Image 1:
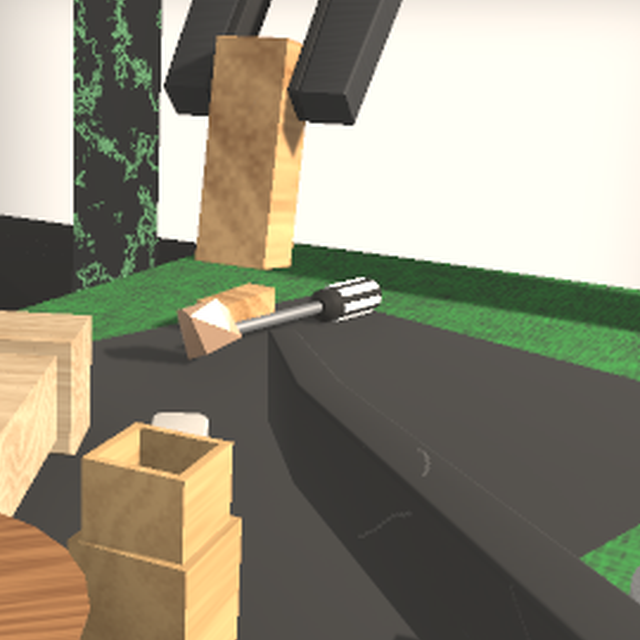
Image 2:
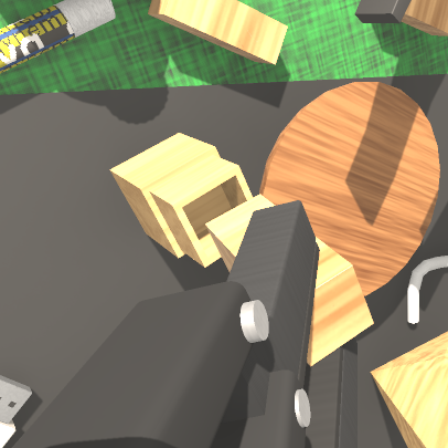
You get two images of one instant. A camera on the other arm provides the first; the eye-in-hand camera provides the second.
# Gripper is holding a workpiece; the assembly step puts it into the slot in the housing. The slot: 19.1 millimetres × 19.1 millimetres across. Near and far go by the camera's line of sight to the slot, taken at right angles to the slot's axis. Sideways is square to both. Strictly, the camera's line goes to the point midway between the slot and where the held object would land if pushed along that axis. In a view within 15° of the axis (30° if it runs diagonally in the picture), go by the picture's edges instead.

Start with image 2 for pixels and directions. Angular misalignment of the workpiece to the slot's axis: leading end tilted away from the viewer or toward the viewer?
away
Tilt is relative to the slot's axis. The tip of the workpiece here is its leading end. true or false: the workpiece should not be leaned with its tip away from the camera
true
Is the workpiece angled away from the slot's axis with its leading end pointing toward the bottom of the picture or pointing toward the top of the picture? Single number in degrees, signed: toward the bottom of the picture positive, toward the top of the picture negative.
-7
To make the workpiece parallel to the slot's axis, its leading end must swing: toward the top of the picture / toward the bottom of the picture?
down
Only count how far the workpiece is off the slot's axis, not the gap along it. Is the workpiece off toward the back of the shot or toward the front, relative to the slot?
Toward the front
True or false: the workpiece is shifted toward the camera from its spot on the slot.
True
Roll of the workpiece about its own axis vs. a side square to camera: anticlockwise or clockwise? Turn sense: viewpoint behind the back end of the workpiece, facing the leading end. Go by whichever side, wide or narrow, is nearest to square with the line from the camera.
clockwise
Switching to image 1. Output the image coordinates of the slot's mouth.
(158,449)
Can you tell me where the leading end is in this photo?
(243,263)
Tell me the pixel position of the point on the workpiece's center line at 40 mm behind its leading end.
(263,62)
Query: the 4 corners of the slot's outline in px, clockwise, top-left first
(96,456), (140,427), (219,443), (179,475)
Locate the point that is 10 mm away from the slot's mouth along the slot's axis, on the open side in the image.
(159,404)
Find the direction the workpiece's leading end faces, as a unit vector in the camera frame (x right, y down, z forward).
[-0.09, 0.99, 0.12]
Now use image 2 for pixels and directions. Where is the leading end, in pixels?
(244,233)
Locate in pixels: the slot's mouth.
(221,216)
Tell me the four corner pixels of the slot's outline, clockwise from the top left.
(181,207), (235,175), (258,225), (208,258)
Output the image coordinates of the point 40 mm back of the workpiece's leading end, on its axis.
(321,307)
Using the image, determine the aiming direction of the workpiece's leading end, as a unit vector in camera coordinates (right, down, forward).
[-0.53, -0.31, 0.79]
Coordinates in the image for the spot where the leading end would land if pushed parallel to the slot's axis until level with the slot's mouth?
(177,195)
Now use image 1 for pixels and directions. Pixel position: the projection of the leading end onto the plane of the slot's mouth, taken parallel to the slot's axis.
(235,448)
